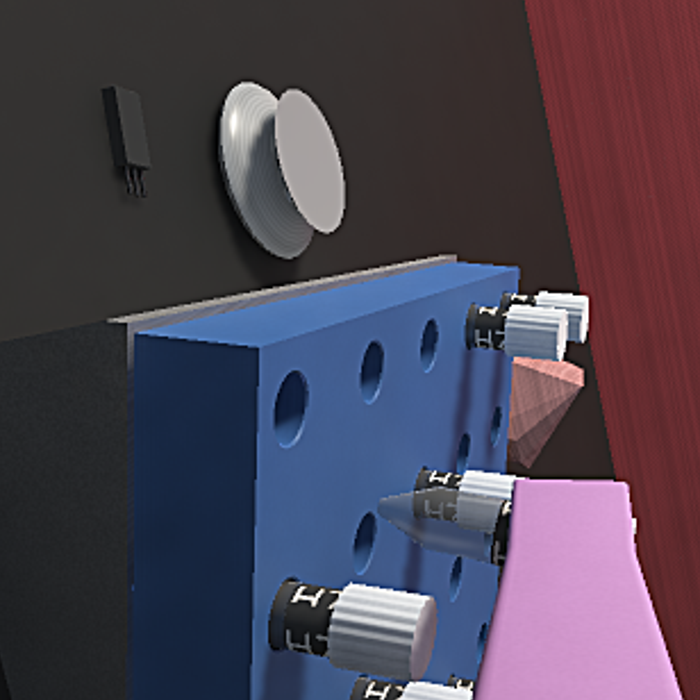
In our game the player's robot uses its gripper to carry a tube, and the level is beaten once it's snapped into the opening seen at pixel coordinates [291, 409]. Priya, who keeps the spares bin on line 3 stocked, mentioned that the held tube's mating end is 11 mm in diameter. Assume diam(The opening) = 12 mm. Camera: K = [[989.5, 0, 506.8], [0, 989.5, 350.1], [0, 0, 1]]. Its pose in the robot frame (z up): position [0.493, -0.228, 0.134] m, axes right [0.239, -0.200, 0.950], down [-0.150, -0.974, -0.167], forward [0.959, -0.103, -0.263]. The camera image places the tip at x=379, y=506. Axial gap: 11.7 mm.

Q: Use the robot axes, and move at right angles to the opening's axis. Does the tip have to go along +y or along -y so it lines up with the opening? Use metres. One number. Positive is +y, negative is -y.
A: 0.018

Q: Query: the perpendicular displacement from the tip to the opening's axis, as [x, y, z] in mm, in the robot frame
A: [-11.5, 17.8, 5.0]

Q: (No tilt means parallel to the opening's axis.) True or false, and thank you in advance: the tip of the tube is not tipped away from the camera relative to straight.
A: True

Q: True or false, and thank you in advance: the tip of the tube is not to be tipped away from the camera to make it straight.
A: False

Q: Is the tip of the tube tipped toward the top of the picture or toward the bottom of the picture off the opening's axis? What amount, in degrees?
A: 4° up

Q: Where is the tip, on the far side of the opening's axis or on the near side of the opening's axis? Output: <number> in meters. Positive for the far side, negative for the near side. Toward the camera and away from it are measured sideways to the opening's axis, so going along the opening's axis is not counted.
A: 0.017

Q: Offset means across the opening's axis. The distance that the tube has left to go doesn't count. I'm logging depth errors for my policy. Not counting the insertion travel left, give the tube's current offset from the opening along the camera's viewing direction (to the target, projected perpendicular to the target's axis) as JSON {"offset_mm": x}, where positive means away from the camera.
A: {"offset_mm": 17}

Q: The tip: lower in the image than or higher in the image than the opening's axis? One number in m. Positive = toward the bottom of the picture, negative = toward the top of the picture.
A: 0.014

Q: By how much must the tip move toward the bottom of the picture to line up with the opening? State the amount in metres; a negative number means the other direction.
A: -0.014

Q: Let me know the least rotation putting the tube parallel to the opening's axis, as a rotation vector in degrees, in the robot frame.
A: [-5, -2, -1]

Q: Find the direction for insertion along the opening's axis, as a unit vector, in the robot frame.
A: [0.00, 0.27, -0.96]

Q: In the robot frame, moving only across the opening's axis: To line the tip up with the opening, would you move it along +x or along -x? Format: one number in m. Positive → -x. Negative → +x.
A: 0.011

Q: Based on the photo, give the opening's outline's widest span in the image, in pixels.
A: 73

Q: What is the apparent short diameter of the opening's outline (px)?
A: 31

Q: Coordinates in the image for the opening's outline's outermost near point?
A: x=276, y=405

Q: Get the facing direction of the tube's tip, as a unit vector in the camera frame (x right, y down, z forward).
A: [-0.97, -0.18, 0.18]

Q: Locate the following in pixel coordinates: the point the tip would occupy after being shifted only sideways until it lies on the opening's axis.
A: x=359, y=417

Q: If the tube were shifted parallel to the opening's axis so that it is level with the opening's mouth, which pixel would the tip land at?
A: x=317, y=497

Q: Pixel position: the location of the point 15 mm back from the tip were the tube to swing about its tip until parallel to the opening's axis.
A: x=461, y=518
